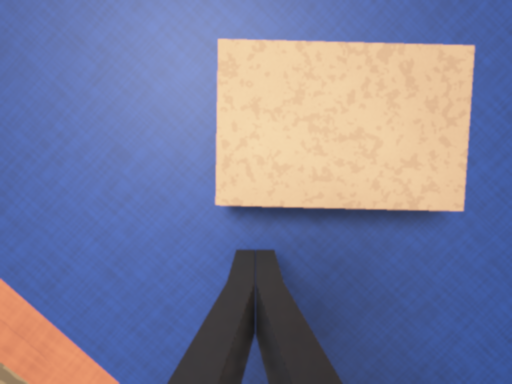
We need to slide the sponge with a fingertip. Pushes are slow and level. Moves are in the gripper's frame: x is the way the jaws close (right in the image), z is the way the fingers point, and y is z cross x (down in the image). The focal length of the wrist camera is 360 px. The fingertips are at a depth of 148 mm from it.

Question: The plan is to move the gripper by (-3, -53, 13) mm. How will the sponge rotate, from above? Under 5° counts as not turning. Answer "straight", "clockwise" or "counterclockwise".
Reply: clockwise

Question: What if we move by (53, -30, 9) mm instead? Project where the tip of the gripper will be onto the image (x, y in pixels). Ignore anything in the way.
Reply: (385, 196)

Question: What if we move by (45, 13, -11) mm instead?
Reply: (368, 316)

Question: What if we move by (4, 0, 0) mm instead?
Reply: (265, 273)
